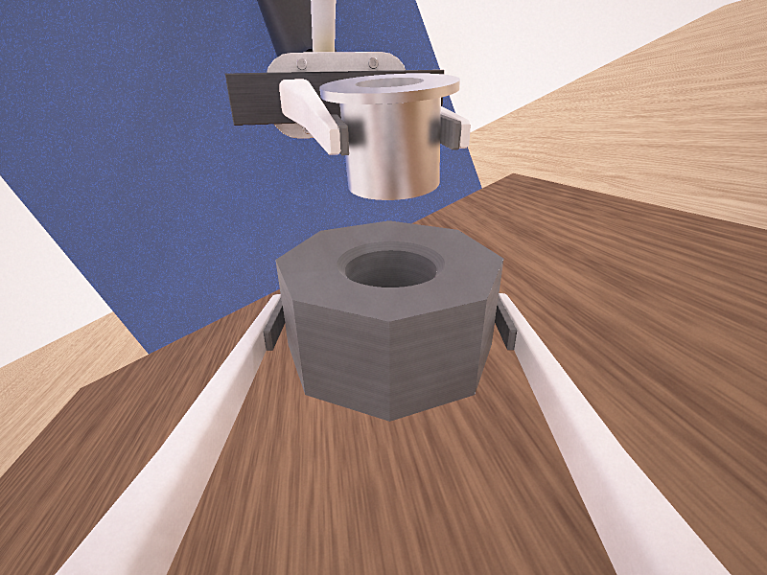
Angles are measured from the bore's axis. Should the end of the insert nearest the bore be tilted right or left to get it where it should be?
left

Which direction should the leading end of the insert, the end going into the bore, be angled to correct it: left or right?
left

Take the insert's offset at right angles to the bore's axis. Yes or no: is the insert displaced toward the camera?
No

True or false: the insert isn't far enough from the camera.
False

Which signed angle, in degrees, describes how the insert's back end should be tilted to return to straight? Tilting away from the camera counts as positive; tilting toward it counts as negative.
+4°

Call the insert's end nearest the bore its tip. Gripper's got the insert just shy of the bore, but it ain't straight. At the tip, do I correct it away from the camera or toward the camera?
Toward

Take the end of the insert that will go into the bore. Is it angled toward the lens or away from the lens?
Away from the lens

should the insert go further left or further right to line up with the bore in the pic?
further left

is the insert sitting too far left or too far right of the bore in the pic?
too far right
